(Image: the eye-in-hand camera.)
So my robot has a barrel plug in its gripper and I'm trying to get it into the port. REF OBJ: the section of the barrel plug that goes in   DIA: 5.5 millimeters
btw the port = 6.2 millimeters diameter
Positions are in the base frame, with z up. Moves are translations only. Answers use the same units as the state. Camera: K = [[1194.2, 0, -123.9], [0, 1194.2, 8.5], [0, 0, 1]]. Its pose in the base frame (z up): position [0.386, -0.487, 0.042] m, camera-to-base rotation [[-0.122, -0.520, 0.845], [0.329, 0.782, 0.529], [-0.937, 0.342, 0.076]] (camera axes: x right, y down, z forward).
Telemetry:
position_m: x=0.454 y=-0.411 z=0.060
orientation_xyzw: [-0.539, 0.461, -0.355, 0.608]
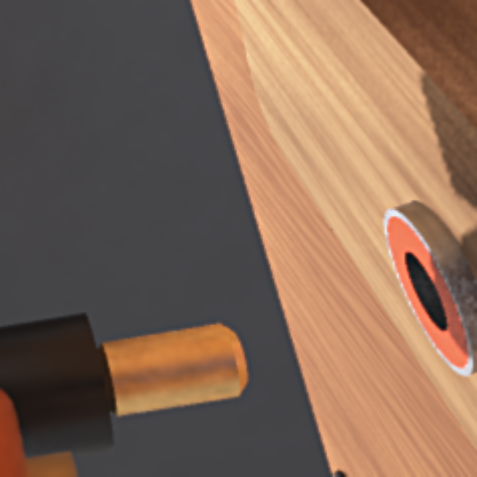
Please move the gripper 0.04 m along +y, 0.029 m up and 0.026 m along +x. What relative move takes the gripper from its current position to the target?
x=0.026 y=0.040 z=0.029

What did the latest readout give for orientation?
[-0.539, 0.461, -0.355, 0.608]

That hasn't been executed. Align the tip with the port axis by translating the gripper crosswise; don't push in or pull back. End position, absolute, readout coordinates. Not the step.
x=0.453 y=-0.413 z=0.060
